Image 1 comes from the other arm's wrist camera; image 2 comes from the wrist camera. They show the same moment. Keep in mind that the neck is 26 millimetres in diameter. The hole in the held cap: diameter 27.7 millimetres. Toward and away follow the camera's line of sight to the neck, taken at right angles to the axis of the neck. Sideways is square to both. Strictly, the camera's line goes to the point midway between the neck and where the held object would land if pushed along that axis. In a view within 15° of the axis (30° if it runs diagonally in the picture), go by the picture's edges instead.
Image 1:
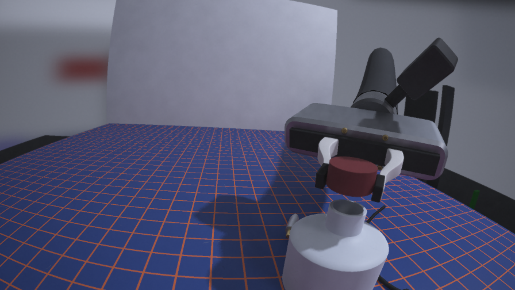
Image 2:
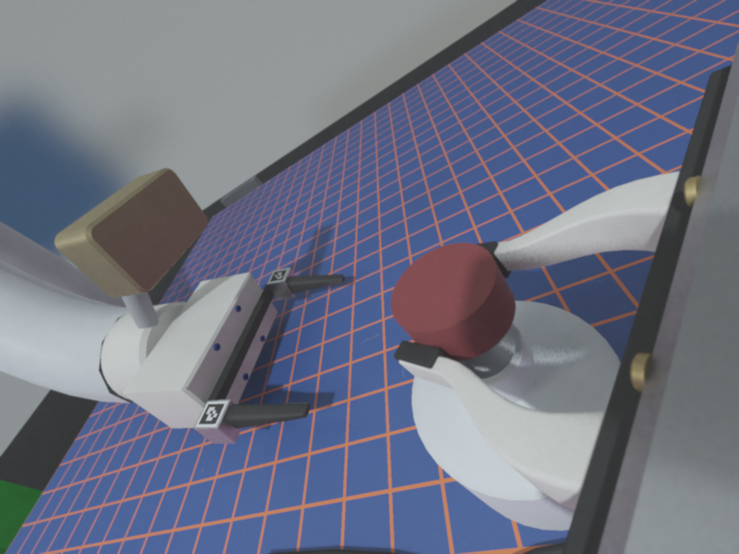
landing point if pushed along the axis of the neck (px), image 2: (478,341)
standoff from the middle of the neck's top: 1.48 cm
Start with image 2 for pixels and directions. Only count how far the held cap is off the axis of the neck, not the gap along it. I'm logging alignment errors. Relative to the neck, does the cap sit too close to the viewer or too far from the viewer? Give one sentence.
It sits too far from the viewer.
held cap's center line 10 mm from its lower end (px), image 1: (352,171)
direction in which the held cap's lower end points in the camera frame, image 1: [-0.05, 0.97, 0.25]
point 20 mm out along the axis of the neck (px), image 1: (354,178)
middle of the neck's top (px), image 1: (348,207)
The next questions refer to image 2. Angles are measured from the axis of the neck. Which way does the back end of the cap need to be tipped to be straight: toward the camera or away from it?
The back end needs to be tipped toward the camera.
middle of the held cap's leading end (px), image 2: (461,315)
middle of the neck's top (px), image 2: (479,347)
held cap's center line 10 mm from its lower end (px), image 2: (446,294)
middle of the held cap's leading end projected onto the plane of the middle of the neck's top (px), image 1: (345,207)
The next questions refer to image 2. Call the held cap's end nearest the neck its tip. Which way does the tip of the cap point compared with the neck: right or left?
Right
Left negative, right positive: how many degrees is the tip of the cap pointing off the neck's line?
2°
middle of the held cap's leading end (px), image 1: (349,186)
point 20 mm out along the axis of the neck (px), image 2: (455,311)
